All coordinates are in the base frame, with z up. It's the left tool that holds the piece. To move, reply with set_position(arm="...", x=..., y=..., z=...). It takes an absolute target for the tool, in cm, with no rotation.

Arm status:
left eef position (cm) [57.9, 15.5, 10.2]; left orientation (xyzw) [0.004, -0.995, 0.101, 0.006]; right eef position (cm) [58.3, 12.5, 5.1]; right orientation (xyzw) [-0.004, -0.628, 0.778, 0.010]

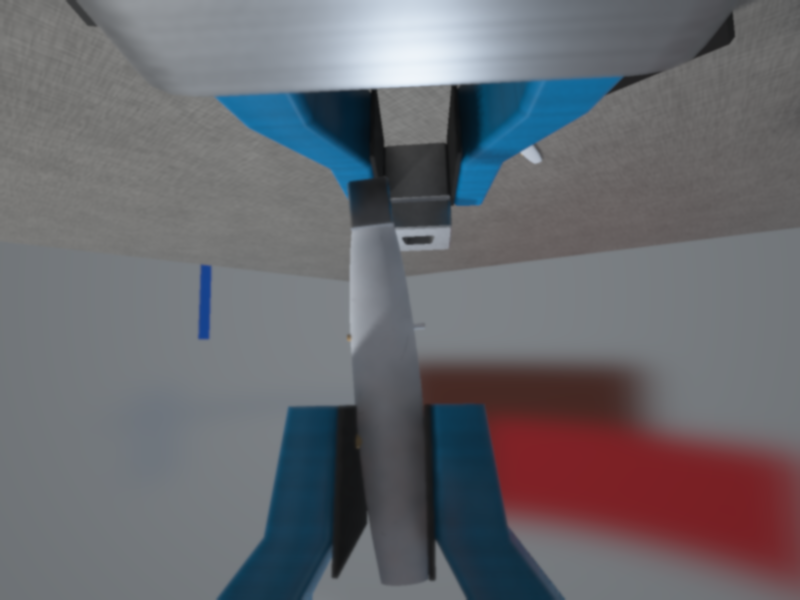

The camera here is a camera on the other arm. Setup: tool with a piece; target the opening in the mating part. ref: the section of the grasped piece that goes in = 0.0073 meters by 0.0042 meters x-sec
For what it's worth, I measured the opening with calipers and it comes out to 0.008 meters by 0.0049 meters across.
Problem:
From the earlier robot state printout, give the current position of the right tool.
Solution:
[58.3, 12.5, 5.1]
